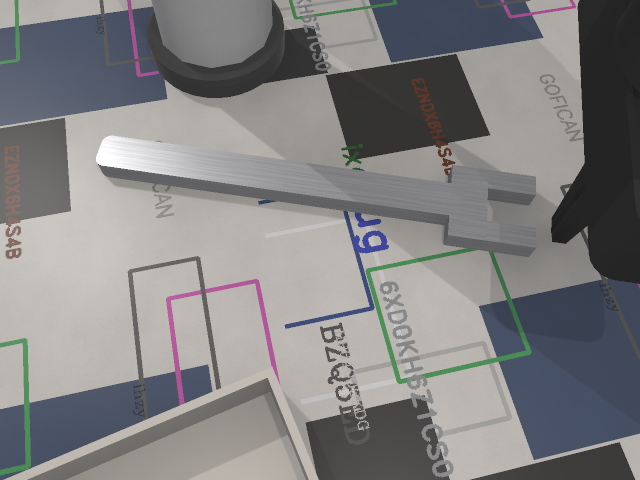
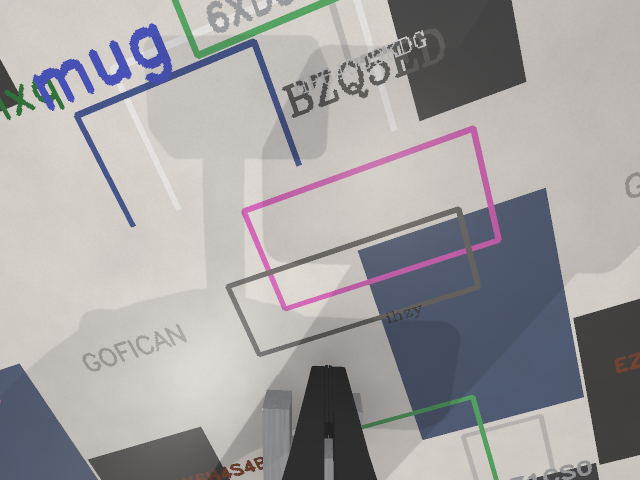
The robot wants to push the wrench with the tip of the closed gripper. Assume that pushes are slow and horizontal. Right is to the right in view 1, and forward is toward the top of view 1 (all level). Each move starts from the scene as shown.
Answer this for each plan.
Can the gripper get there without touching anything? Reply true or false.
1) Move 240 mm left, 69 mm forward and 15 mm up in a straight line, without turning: false
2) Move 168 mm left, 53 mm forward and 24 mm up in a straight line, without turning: false
